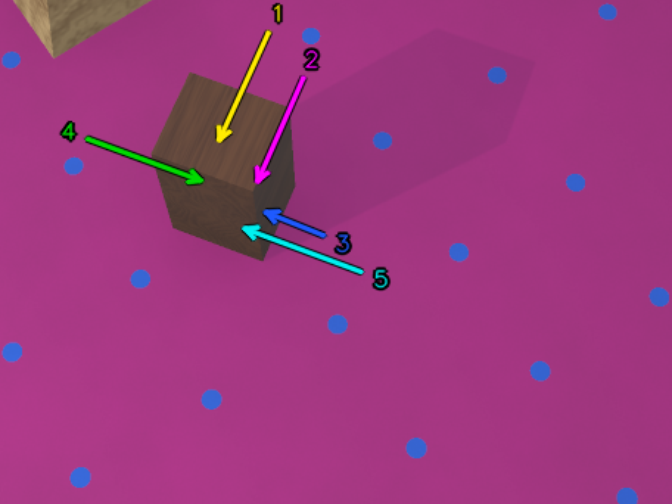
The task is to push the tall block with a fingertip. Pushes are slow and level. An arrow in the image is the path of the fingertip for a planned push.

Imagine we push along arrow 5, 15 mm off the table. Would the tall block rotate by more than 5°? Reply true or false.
true
